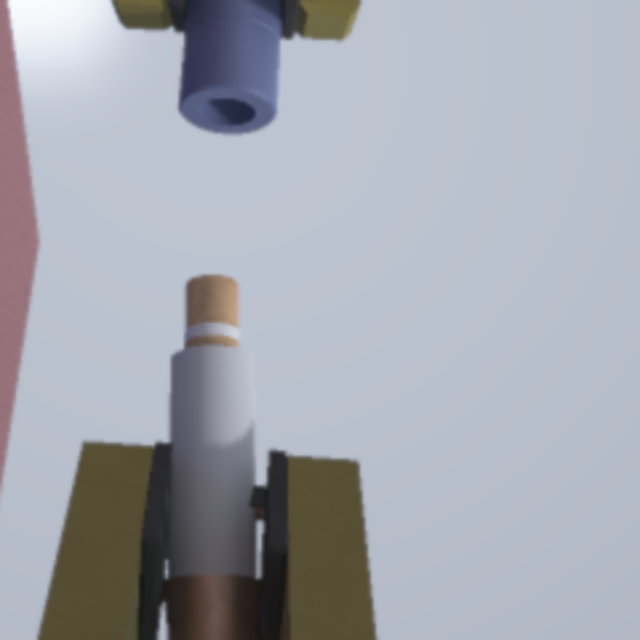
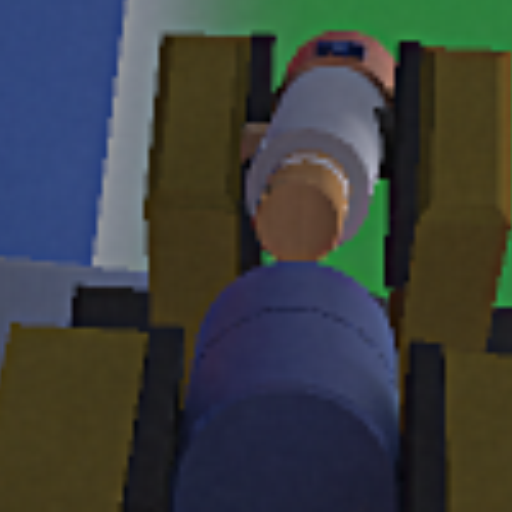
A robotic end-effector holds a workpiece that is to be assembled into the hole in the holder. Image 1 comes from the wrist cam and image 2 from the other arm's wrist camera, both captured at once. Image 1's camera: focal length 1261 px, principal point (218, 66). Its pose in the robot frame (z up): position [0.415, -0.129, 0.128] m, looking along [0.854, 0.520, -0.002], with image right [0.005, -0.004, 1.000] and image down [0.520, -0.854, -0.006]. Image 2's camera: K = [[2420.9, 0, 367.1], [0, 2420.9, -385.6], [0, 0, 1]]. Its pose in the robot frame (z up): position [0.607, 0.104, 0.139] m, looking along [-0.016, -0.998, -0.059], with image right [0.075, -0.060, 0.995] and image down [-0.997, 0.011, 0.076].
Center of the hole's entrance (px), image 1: (227, 112)
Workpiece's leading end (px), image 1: (211, 283)
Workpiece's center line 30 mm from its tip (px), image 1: (212, 543)
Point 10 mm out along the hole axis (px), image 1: (222, 182)
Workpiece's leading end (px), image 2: (297, 223)
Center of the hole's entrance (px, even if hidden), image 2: (295, 358)
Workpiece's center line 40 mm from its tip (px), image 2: (337, 106)
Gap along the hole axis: 22 mm
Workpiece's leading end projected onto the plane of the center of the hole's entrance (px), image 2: (290, 317)
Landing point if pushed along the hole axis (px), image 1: (223, 121)
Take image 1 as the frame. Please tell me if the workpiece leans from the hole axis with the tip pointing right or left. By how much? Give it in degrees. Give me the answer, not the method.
Left, 4°
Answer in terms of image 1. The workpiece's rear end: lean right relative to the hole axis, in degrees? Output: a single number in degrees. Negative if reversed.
4
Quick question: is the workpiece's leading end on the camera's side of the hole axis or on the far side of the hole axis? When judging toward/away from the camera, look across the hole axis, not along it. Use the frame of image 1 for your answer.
Far side
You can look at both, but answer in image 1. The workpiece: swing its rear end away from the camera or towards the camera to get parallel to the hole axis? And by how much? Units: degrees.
0°
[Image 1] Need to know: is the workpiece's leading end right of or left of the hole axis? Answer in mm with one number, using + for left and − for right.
0
